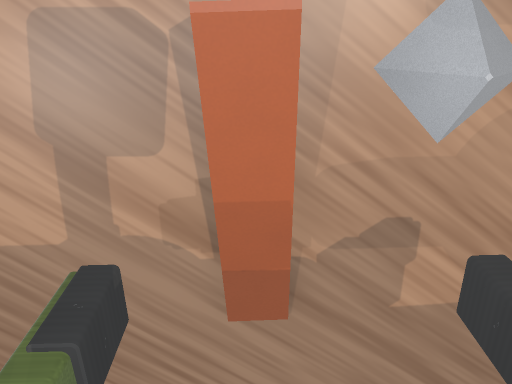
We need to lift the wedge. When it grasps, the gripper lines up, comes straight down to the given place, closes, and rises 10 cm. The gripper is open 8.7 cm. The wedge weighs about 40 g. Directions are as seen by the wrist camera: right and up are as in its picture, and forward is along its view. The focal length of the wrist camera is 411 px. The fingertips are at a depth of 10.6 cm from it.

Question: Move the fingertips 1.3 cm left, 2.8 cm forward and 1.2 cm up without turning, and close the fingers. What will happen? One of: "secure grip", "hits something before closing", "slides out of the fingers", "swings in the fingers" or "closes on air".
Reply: secure grip

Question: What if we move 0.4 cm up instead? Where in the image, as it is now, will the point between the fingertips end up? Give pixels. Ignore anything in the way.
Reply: [293, 273]

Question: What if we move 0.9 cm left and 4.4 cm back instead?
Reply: [258, 359]

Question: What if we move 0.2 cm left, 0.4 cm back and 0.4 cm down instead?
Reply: [285, 311]

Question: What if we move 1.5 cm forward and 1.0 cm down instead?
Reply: [288, 311]
